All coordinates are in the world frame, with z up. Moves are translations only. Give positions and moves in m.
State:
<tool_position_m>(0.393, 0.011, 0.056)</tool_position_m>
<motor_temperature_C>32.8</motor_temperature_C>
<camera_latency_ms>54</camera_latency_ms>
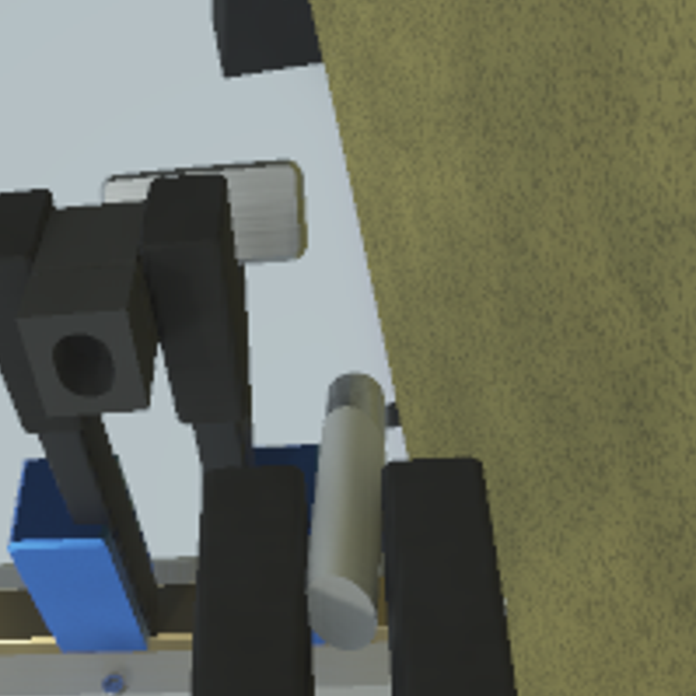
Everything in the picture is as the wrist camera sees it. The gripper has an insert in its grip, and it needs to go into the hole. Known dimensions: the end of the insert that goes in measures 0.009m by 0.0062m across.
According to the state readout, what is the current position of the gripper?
(0.393, 0.011, 0.056)

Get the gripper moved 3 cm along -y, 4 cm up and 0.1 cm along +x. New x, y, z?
(0.394, -0.019, 0.096)
